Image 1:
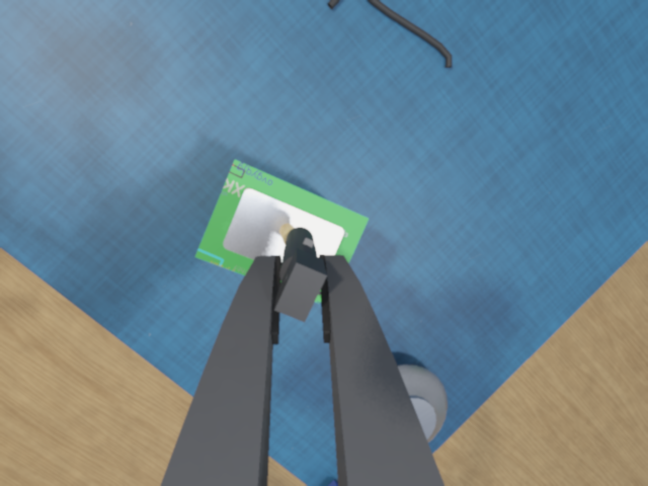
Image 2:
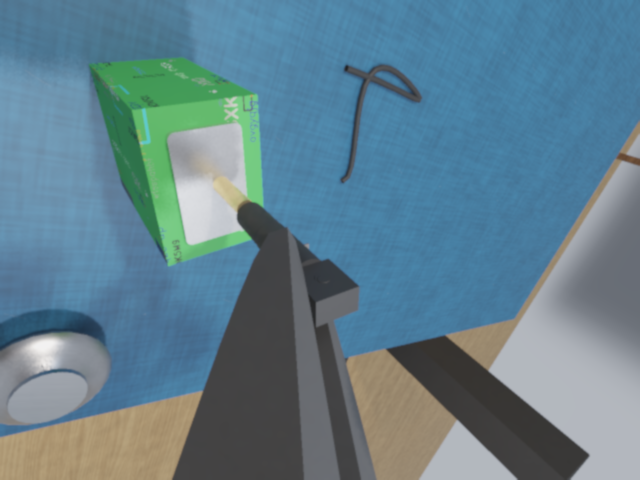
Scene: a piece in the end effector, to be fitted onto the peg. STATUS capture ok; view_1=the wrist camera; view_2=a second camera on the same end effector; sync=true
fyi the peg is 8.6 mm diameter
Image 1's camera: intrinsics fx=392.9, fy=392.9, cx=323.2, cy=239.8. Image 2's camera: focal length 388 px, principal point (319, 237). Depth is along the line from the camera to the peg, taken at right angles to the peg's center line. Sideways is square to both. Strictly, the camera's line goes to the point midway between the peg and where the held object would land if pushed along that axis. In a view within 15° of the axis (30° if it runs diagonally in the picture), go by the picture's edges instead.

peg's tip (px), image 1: (292, 240)
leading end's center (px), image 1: (299, 240)
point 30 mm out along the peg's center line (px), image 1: (299, 252)
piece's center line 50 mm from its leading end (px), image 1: (300, 269)
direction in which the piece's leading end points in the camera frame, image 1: [-0.06, -0.21, 0.98]
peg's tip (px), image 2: (245, 208)
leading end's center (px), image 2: (250, 215)
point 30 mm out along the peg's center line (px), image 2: (278, 240)
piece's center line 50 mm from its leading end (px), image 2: (301, 268)
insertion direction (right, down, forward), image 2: [-0.56, -0.48, 0.67]
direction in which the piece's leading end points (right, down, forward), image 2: [-0.50, -0.42, 0.75]
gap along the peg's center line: 0.9 mm
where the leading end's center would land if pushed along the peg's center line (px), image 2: (249, 214)
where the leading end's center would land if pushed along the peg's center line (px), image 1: (299, 239)

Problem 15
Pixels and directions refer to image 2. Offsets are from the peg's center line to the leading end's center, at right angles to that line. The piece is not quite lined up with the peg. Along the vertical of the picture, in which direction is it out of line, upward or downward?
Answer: Downward

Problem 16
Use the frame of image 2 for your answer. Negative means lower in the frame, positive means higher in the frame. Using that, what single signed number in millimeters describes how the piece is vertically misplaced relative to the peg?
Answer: -0.7 mm

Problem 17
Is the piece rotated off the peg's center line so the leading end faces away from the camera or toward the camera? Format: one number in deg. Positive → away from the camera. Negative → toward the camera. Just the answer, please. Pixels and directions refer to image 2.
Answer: 7

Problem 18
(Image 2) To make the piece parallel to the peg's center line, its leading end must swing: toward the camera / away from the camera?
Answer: toward

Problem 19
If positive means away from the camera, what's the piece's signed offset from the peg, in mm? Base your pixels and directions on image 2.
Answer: +3.5 mm

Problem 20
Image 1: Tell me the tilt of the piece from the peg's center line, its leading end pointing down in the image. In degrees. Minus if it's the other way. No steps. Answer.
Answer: -2

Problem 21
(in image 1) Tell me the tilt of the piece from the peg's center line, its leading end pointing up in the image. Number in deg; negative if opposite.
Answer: 2
